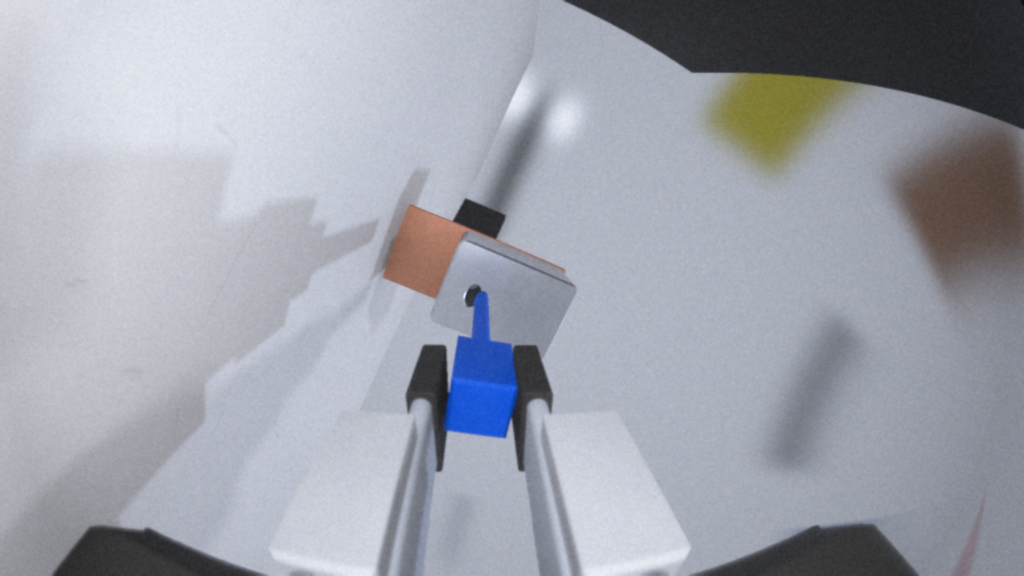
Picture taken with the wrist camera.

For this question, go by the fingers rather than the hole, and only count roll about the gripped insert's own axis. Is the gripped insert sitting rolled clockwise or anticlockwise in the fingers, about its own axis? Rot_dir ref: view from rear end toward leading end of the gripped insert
clockwise
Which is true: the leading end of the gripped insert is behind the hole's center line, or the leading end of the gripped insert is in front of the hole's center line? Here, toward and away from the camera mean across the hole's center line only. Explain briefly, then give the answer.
Leading end at [481, 302], hole at [472, 296]
Gap along the axis ≈ 29.7 mm
Pushed straight in, it lands at [481, 286]
Its miss has a component of 10.1 px toward the viewer
Scale that way ≈ 1.65 px/mm
Offset = 10.1 / 1.65 = 6.1 mm
=> in front
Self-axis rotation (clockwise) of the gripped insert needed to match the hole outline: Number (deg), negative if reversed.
13
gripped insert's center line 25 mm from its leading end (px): [480, 319]
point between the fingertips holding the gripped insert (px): [480, 381]
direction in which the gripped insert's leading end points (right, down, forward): [-0.06, -0.28, 0.96]
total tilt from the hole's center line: 0°
